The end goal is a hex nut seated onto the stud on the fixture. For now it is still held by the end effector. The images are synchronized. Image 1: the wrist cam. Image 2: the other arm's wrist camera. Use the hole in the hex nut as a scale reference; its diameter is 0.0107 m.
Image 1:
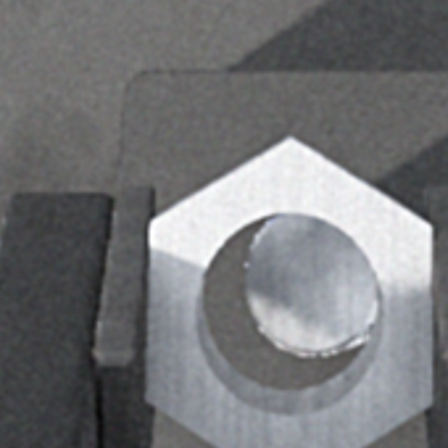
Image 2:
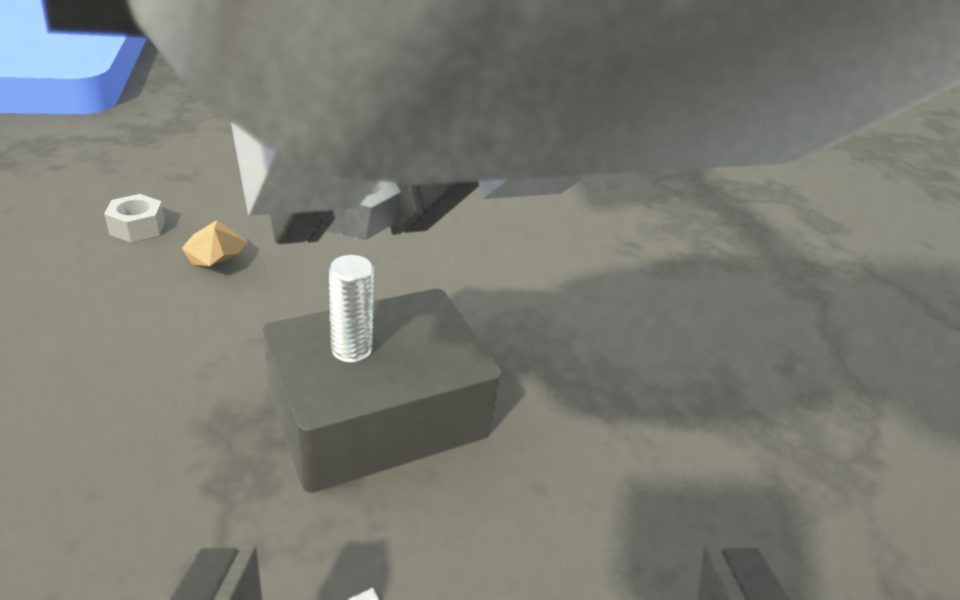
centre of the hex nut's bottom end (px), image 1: (289, 295)
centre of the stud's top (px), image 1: (313, 277)
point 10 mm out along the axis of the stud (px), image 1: (301, 275)
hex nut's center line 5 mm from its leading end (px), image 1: (289, 304)
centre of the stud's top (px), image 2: (351, 266)
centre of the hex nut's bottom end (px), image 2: (351, 214)
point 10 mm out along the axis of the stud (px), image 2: (351, 229)
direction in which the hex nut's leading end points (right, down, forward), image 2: [-0.24, 0.73, 0.64]
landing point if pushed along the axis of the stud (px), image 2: (351, 269)
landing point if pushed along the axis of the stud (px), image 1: (308, 295)
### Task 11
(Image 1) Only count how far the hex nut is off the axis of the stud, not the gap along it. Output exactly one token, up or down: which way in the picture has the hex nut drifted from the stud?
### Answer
down
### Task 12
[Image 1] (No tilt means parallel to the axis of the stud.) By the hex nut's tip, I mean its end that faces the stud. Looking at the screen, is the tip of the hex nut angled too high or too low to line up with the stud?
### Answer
Too high
